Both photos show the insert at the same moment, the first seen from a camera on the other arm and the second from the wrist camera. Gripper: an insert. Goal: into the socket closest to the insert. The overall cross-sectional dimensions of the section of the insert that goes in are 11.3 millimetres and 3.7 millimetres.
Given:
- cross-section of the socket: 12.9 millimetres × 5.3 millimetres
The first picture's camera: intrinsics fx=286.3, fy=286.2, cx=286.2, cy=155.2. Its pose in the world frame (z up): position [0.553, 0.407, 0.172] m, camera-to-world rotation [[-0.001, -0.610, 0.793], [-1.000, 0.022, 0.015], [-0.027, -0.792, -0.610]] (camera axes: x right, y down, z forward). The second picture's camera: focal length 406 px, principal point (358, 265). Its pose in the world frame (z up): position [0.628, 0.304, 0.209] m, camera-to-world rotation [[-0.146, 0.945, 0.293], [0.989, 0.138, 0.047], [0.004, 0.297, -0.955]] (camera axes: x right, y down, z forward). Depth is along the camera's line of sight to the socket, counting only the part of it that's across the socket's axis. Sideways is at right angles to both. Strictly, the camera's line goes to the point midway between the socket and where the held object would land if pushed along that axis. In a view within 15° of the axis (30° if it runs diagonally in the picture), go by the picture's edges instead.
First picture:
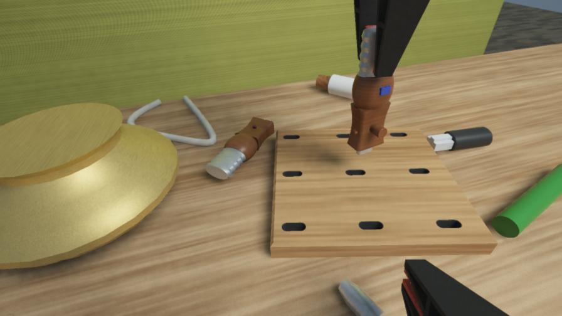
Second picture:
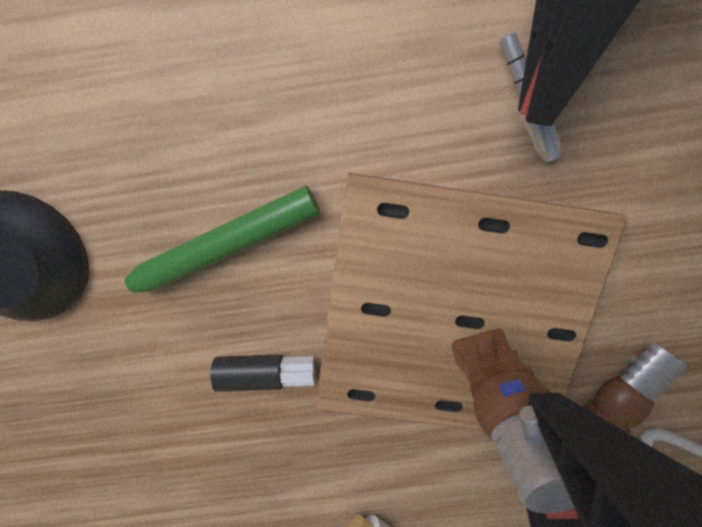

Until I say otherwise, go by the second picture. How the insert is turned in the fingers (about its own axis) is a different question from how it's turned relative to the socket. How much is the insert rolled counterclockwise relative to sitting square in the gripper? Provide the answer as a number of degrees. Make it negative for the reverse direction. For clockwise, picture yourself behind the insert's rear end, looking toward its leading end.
+17

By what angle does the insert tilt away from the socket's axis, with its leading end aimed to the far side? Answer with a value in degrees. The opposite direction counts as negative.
-2

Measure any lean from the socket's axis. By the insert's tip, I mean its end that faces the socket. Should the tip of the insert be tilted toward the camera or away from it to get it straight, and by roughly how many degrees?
Away from the camera, 2°

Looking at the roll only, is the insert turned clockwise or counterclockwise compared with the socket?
counterclockwise

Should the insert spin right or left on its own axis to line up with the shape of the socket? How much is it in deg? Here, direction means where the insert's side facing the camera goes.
right, 26°

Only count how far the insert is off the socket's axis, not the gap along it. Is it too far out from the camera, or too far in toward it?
Too far in toward the camera, 3 mm.

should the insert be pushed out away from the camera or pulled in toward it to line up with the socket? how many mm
pushed out away from the camera, 3 mm
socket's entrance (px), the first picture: (355, 172)
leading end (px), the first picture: (364, 151)
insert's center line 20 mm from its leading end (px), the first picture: (367, 123)
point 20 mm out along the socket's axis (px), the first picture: (359, 148)
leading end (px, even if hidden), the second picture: (474, 338)
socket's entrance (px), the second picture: (469, 322)
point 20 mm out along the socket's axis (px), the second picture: (483, 344)
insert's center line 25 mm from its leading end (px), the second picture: (495, 375)
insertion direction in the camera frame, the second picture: [0.00, -0.30, 0.95]
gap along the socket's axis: 18 mm
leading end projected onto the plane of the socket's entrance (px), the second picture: (463, 319)
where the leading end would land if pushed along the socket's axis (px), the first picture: (360, 173)
